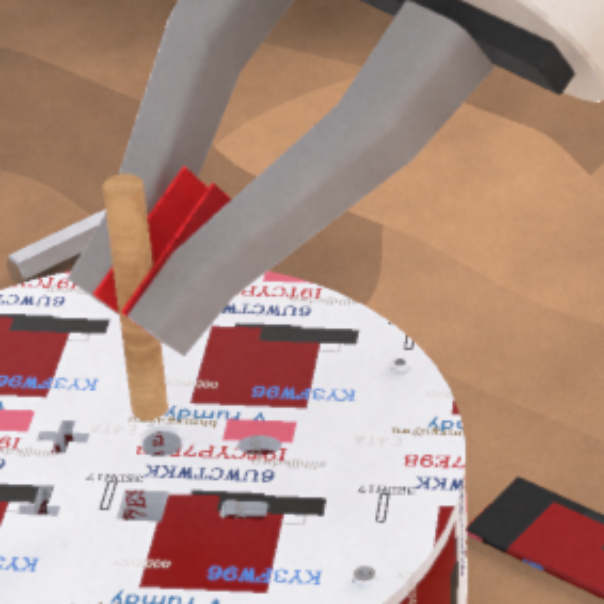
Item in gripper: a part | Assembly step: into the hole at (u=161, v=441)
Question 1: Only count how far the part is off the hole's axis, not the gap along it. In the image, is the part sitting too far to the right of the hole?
No
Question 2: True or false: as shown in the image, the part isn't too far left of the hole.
False
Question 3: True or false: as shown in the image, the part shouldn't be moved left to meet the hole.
True
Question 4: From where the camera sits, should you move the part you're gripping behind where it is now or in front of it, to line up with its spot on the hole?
Behind
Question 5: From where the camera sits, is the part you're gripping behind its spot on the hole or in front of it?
In front
